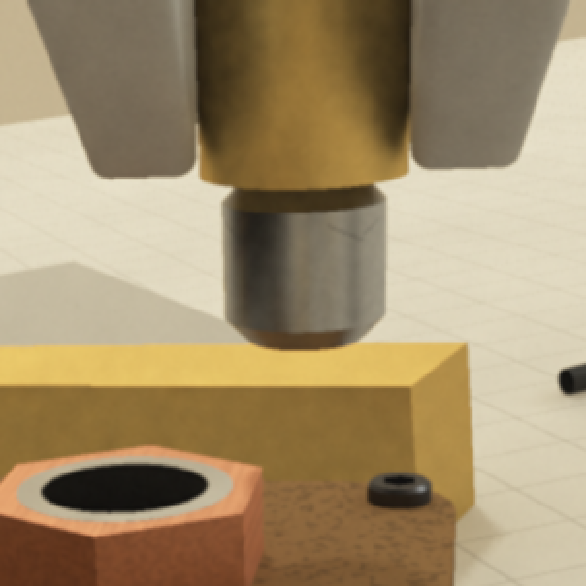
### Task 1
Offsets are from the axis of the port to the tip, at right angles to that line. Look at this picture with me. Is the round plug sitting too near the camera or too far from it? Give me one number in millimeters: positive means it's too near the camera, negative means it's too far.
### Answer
-10 mm
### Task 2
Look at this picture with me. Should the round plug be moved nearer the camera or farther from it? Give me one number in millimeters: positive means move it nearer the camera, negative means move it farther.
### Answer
+10 mm
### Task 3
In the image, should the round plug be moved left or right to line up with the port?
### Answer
Left
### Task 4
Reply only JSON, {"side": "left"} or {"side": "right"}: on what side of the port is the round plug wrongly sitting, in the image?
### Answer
{"side": "right"}
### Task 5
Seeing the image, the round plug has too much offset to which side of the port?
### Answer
The right
